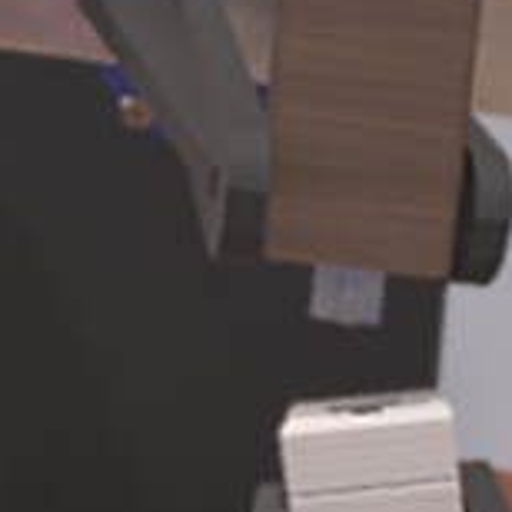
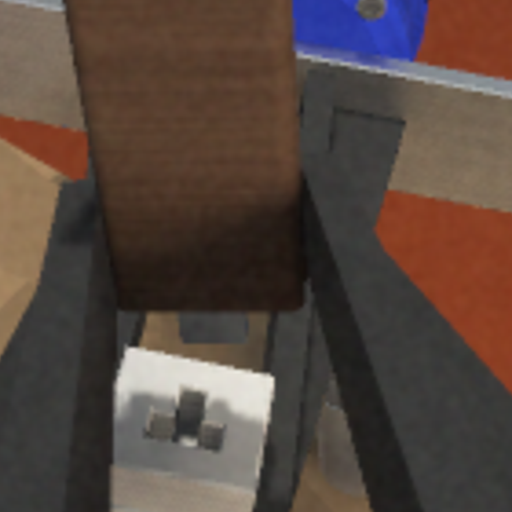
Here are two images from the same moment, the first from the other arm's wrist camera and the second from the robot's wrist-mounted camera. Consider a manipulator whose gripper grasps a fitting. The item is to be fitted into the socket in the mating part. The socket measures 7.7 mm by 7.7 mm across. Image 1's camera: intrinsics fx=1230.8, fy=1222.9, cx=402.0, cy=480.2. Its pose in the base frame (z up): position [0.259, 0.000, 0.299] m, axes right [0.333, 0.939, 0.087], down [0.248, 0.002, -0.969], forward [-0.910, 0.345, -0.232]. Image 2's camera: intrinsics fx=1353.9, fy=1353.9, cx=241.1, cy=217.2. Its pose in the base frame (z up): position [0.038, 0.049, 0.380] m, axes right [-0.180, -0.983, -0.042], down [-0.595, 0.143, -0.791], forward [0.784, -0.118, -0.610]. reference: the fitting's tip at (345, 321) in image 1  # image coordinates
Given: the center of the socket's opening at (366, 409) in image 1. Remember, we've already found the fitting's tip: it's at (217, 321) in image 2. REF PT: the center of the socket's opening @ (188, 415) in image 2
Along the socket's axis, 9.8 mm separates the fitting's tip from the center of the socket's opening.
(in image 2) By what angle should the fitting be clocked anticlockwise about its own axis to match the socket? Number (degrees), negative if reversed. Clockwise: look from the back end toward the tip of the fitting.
-3
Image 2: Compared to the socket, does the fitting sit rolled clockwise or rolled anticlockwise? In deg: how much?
anticlockwise, 3°
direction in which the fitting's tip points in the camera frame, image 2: [0.07, 0.77, 0.63]
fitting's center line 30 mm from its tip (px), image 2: (189, 81)
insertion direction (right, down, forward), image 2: [-0.15, 0.75, 0.64]
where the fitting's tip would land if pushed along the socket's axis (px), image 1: (356, 417)
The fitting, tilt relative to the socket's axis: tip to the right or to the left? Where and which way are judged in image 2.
right
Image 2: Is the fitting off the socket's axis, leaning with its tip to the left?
no
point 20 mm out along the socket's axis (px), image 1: (344, 215)
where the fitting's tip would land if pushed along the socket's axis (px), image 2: (204, 384)
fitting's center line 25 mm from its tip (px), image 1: (372, 59)
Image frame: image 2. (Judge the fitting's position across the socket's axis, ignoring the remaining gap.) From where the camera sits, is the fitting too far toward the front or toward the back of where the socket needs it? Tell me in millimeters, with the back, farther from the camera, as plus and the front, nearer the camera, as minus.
+4.7 mm
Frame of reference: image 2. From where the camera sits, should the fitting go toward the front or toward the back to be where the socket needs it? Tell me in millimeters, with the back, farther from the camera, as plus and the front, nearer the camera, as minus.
-4.7 mm
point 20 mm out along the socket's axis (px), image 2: (213, 278)
